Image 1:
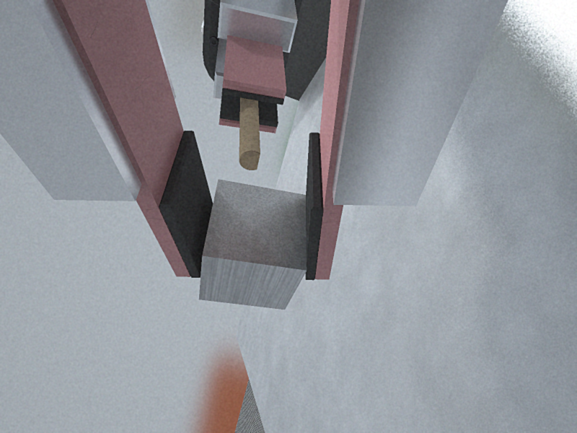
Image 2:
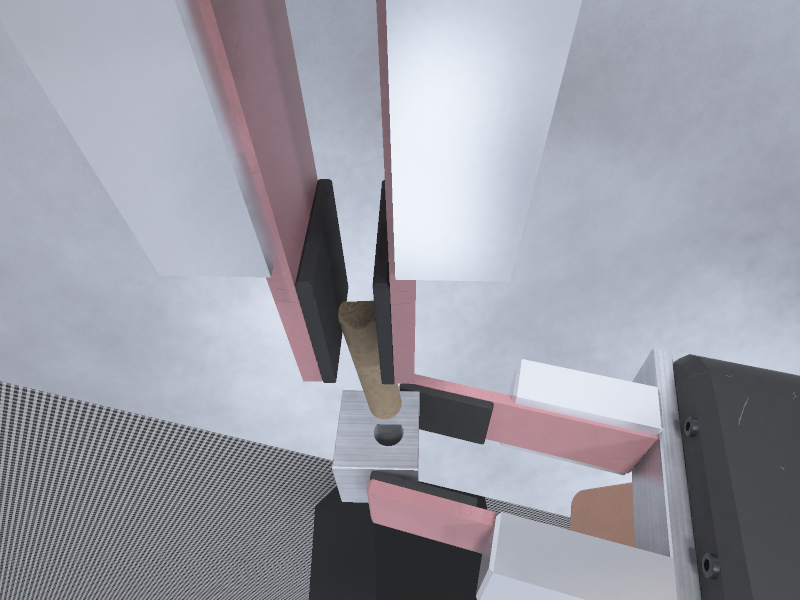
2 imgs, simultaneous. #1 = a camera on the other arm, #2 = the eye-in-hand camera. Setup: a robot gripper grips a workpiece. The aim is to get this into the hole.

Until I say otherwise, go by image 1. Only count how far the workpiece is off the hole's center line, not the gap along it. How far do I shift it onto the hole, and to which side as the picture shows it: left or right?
1.9 mm to the right
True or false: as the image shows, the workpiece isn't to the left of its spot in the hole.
False
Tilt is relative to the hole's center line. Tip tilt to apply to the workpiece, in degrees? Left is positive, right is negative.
+5°
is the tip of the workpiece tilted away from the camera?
no
